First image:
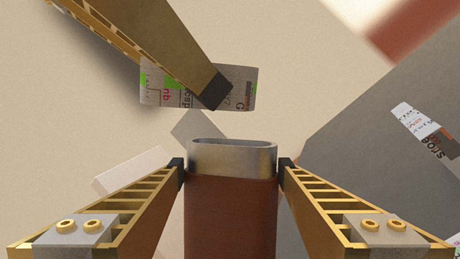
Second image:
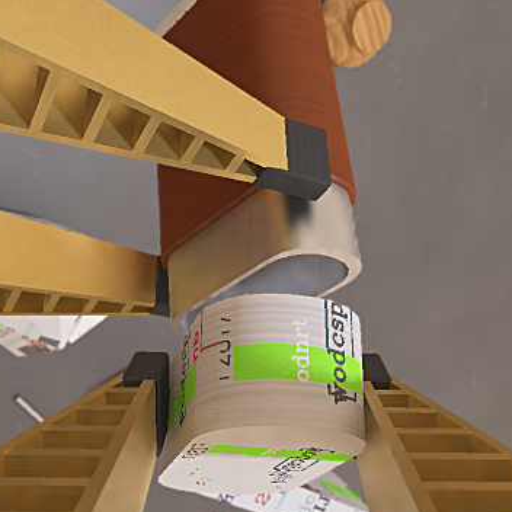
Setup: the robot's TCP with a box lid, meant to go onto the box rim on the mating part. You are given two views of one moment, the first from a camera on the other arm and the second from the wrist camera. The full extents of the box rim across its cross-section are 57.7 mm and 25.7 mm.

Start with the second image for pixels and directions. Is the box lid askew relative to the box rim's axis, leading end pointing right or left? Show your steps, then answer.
Leading end at [253, 353]
20 mm back along its center line: [252, 448]
If it were straight, that would be at [262, 447]
The difference has a component of 10.3 px left
At about 5.04 px/mm, that's 10.3 / 5.04 = 2.0 mm
Its back end leans asin(2.0 / 20) = 6° that way, so its leading end points right
Answer: right
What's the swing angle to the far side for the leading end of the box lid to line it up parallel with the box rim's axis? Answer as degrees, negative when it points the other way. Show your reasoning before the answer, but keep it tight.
Leading end at [253, 353]
20 mm back along its center line: [252, 448]
If it were straight, that would be at [262, 447]
The difference has a component of 0.5 px to the far side
At about 1.27 px/mm, that's 0.5 / 1.27 = 0.4 mm
Its back end leans asin(0.4 / 20) = 1° that way, so its leading end points to the near side
Answer: 1
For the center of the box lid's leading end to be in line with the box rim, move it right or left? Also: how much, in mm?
right, 3.1 mm
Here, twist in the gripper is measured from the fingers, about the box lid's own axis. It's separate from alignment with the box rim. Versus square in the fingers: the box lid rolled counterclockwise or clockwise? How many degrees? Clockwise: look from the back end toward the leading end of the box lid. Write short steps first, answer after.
Across its leading end, its midline runs from [179, 345] to [323, 360]
Square in the fingers, that would run from [178, 352] to [328, 353]
So it's rolled about 16° clockwise
Answer: clockwise, 16°
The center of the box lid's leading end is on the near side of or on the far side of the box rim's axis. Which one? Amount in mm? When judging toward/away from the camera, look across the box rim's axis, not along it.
near side, 23.2 mm
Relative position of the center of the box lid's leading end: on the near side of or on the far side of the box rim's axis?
near side
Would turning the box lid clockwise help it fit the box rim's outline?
Yes.
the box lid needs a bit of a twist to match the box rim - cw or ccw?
cw
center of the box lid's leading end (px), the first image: [198, 105]
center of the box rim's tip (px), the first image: [231, 141]
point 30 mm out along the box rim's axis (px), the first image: [232, 93]
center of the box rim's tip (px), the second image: [261, 299]
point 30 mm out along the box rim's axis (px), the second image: [274, 416]
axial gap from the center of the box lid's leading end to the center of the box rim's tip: 22.8 mm
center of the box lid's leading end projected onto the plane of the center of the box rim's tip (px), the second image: [243, 257]
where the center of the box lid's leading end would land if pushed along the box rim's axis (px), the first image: [198, 145]
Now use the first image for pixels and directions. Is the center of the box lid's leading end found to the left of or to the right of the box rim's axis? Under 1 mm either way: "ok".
left
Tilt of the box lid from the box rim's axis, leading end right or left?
left
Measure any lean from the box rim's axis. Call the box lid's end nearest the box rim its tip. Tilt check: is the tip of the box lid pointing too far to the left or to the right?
left
